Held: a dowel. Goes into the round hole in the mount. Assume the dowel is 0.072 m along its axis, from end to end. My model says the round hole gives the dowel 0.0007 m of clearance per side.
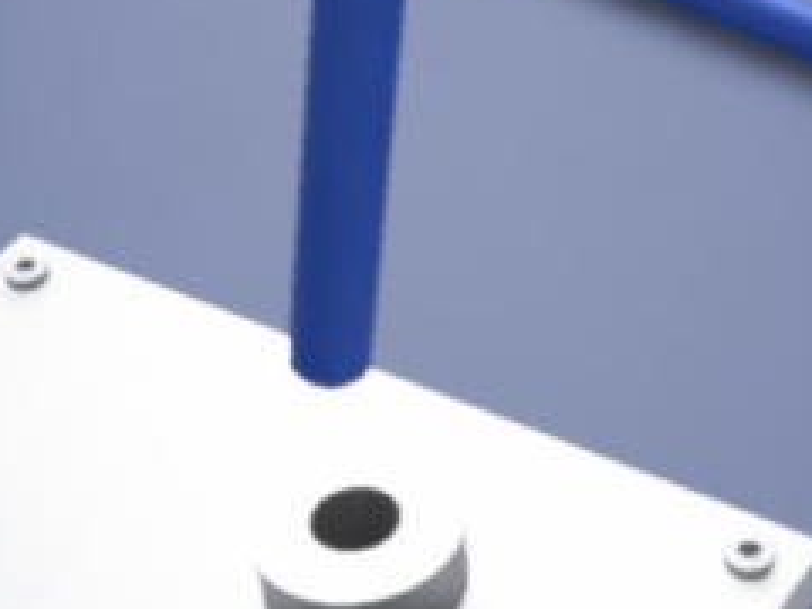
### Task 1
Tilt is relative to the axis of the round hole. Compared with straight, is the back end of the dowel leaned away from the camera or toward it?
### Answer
Away from the camera
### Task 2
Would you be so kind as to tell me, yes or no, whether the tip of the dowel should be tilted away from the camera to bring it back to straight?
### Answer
Yes
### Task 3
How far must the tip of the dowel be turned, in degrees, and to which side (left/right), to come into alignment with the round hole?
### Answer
12.1 degrees, right
